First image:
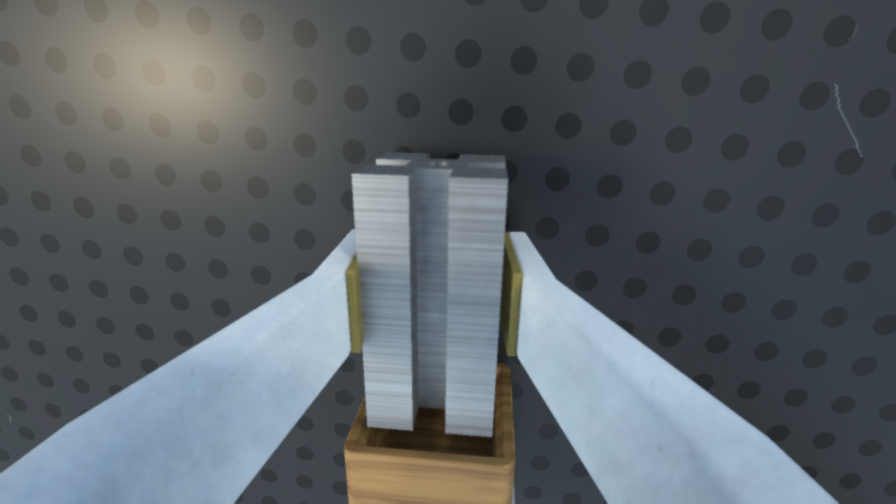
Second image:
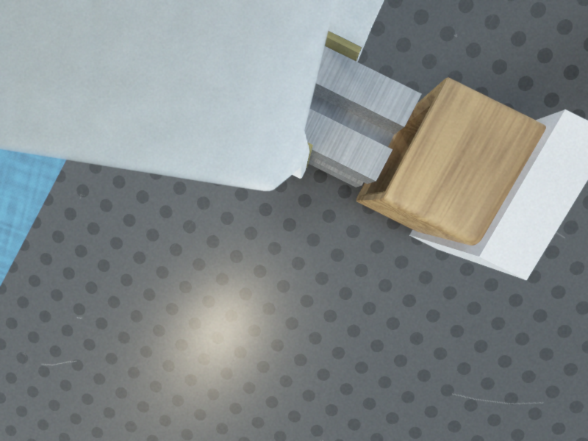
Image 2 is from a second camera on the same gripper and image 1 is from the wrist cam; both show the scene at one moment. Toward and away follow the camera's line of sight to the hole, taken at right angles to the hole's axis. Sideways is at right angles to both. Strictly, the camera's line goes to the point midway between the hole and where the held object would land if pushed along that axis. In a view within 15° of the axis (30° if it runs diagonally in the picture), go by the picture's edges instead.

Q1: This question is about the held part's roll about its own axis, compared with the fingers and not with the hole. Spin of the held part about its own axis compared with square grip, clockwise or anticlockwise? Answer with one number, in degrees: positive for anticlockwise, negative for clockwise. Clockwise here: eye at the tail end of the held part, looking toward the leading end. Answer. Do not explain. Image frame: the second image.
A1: -4.9
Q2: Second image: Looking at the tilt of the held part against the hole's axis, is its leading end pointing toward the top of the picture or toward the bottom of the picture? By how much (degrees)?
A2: 0.0°
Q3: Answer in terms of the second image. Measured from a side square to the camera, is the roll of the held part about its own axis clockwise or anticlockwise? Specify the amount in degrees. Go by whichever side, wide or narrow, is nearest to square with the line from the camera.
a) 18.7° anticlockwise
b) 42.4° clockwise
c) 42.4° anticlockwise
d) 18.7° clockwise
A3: a
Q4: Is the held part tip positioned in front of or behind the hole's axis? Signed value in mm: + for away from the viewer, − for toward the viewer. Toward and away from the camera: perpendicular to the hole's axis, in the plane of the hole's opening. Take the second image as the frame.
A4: 0
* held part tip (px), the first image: [436, 391]
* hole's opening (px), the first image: [437, 401]
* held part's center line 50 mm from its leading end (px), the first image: [437, 212]
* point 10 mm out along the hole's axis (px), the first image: [437, 370]
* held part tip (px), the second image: [382, 149]
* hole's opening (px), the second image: [391, 152]
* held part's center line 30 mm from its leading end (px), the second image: [312, 114]
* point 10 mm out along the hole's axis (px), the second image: [367, 141]
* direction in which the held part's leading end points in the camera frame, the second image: [0.89, 0.45, -0.01]
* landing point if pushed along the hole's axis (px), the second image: [391, 153]
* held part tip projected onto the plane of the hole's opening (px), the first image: [436, 402]
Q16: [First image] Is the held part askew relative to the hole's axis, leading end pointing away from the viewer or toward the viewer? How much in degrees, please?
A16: 0.0°
